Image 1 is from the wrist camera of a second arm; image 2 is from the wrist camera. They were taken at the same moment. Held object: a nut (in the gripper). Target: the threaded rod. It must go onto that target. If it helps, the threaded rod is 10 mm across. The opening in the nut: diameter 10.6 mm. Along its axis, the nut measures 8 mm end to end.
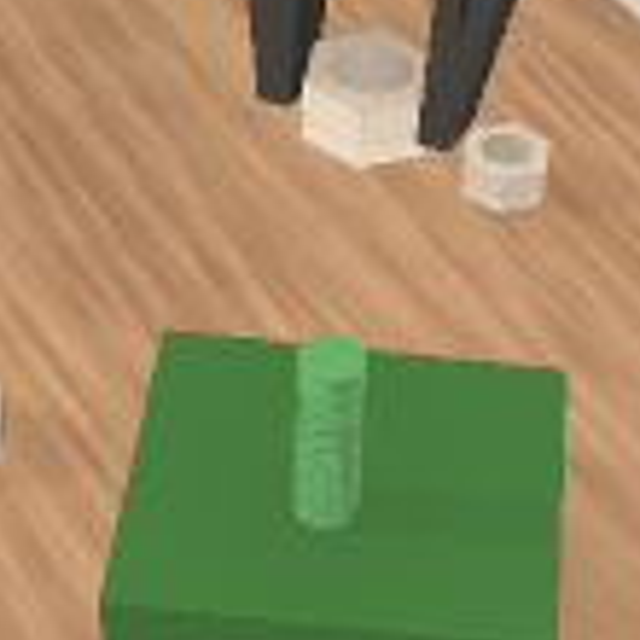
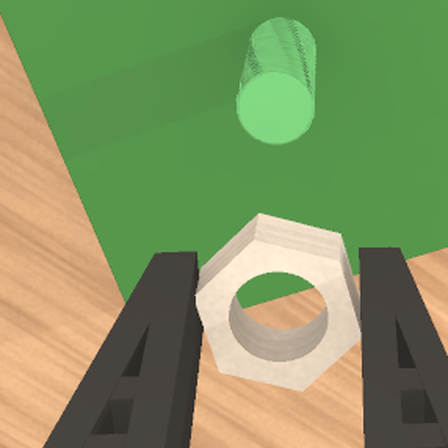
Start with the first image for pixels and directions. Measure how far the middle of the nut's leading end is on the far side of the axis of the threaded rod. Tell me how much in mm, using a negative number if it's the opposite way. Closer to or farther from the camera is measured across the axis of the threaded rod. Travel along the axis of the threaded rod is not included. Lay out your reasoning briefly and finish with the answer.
The first image: leading end at (367, 127), threaded rod at (332, 353)
The second image: leading end at (282, 286), threaded rod at (275, 109)
Let g be the gap along the axis, d the offset away from the first image's camera, and s the offset to the right in the first image
s ≈ 2.9 mm
In the first image it looks 29.4 mm out along the axis: 0.76 g + 0.65 d = 29.4
In the second image it looks 19.6 mm out along the axis: 0.29 g + 0.83 d + 0.47 s = 19.6
Solving: g = 28.4 mm, d = 12.1 mm
Answer: 12.1
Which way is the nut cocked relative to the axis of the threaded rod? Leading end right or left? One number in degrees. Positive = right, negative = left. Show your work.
Leading end at (367, 127)
10 mm back along its center line: (372, 59)
If it were straight, that would be at (371, 59)
The difference has a component of 1.2 px right
At about 7.88 px/mm, that's 1.2 / 7.88 = 0.2 mm
Its rear end leans asin(0.2 / 10) = 1° that way, so its leading end points left
Answer: -1
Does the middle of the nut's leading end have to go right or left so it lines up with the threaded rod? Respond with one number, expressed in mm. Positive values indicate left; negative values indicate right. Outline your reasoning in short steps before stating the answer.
Leading end at (367, 127), threaded rod at (332, 353)
Gap along the axis ≈ 28.5 mm
Pushed straight on, it lands at (356, 299)
Its miss has a component of 20.4 px right
Scale that way ≈ 7.1 px/mm
Offset = 20.4 / 7.1 = 2.9 mm
Answer: 2.9
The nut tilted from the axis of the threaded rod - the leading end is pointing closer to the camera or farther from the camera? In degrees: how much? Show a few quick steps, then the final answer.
If it were straight, the nut would be seen about 56° from end-on
It's seen about 55° from end-on
Its rear end leans 56 - 55 = 1° closer to the camera, so its leading end points farther from the camera
Answer: 1 degree farther
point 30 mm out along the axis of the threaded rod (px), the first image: (342, 170)
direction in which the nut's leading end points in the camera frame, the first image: [-0.07, 0.61, 0.79]
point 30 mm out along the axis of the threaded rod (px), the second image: (264, 189)
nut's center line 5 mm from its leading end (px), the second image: (280, 304)
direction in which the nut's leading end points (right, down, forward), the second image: [-0.09, -0.39, 0.92]
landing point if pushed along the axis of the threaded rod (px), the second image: (289, 199)
